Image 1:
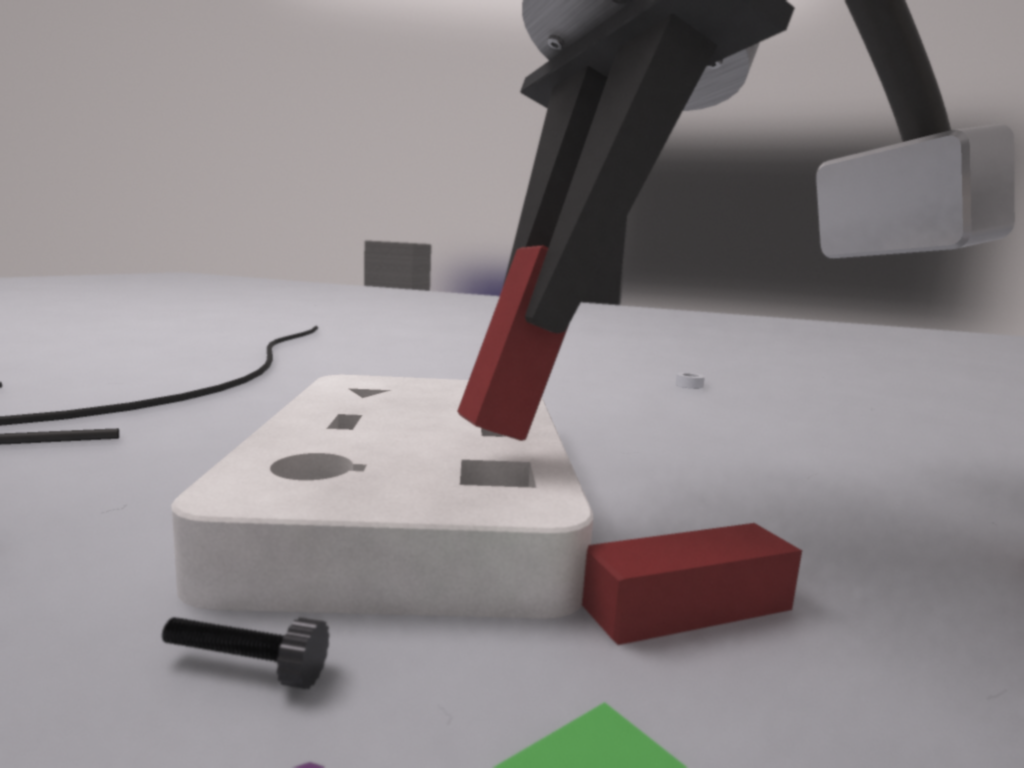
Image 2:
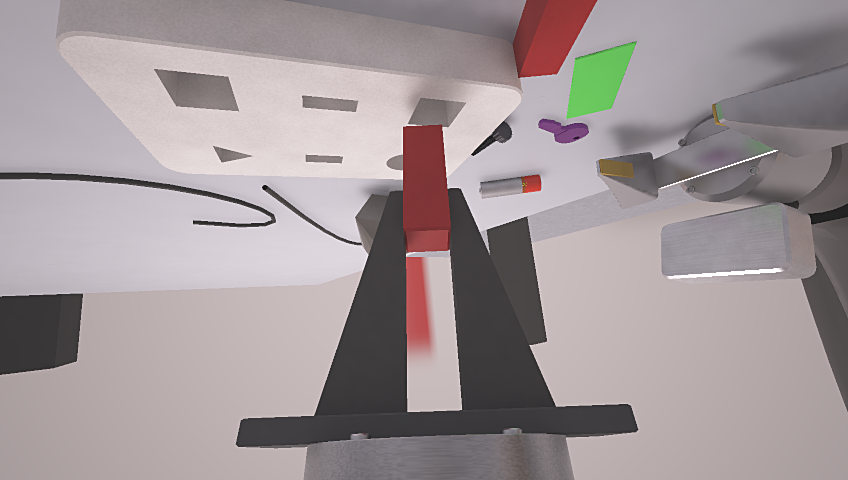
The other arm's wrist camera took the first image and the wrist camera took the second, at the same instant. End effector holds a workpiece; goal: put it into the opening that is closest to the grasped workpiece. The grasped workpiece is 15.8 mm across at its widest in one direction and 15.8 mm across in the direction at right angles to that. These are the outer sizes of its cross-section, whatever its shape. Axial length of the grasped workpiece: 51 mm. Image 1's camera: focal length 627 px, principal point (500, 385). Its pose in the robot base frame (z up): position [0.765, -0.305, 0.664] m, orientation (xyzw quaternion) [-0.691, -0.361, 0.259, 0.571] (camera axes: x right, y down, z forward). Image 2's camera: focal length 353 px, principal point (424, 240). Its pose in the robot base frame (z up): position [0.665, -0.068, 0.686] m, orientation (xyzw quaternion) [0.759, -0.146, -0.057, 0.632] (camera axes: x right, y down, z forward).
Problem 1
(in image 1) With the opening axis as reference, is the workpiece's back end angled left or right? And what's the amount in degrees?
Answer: 17 degrees right
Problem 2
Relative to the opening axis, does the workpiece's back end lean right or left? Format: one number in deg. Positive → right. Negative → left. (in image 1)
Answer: +17
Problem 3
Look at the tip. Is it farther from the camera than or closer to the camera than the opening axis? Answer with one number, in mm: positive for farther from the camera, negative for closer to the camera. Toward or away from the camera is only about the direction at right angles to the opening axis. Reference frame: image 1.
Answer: +6.0
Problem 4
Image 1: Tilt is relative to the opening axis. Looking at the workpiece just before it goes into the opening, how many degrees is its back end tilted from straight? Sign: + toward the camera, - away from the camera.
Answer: -11°
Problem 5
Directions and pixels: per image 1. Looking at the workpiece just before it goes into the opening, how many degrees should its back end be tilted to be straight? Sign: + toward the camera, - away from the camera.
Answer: +11°
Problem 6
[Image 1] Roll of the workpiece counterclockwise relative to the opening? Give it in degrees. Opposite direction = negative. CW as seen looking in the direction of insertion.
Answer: +18
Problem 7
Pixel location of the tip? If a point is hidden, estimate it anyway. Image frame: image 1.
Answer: (489, 428)
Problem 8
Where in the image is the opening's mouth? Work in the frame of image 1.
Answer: (496, 472)
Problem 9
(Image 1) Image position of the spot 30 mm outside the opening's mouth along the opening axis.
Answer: (502, 365)
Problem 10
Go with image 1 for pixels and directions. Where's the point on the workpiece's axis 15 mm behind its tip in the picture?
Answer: (508, 377)
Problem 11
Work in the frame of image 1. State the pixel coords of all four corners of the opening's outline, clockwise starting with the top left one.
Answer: (461, 459), (530, 462), (536, 487), (459, 485)
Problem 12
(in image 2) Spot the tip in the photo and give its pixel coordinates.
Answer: (423, 138)
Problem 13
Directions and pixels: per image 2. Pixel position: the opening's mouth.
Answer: (435, 113)
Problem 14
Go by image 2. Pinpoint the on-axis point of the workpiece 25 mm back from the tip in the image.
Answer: (425, 184)
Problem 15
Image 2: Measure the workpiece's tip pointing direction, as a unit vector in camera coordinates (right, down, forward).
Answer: [-0.03, -0.85, 0.52]
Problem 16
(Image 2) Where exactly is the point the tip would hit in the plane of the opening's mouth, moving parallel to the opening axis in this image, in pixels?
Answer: (420, 115)
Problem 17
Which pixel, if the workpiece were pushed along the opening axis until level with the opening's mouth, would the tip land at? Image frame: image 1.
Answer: (487, 465)
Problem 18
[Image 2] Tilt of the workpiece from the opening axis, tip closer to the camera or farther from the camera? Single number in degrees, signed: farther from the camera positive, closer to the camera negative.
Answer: +20
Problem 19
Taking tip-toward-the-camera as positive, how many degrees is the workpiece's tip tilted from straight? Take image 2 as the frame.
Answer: -20 degrees
